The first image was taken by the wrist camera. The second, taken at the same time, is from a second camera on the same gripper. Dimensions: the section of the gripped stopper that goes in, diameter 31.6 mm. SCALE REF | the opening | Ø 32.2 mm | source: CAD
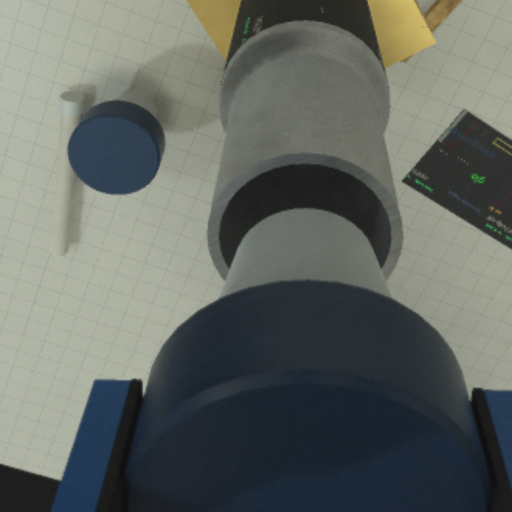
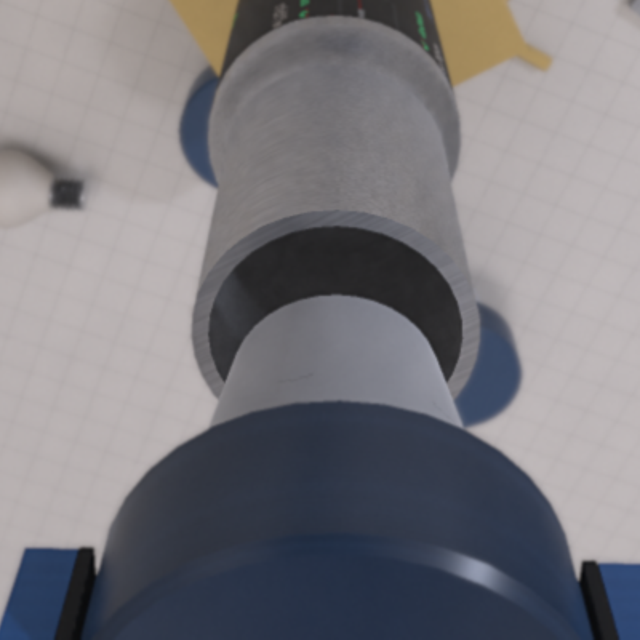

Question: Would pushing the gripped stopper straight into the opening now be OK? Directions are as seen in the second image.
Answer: Yes. It's lined up and straight, so guide it straight in.
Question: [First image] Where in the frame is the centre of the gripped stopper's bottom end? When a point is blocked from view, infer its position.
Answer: (305, 268)
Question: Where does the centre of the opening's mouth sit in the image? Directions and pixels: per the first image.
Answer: (305, 238)
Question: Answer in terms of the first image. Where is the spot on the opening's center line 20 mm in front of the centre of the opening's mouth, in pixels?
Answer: (305, 313)
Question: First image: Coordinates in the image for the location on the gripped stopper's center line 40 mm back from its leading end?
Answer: (306, 472)
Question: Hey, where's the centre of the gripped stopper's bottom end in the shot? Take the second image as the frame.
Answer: (335, 383)
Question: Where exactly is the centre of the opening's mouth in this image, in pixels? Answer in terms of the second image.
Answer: (335, 336)
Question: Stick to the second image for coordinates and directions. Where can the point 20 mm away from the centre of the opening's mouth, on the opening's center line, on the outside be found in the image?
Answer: (335, 447)
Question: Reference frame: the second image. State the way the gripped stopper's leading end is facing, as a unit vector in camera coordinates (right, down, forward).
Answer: [0.01, -0.38, 0.93]
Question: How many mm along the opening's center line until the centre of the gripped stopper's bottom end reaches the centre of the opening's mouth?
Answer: 8.8 mm
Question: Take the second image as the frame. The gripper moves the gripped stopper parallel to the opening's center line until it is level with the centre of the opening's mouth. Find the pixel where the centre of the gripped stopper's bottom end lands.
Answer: (335, 338)
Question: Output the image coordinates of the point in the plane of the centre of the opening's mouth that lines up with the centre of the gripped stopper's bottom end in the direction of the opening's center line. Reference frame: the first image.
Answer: (305, 237)
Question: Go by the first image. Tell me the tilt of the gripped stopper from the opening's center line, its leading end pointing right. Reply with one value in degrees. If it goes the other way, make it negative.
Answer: 0
